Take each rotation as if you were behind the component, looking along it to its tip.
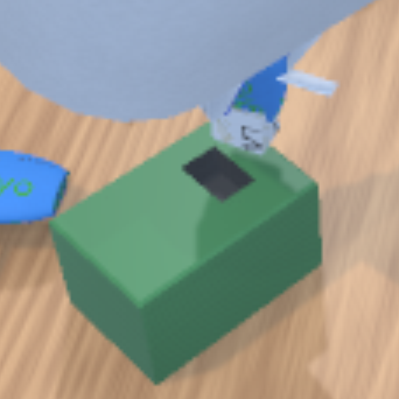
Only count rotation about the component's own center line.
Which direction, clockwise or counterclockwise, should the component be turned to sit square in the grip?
clockwise
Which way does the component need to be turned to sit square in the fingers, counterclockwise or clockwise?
clockwise
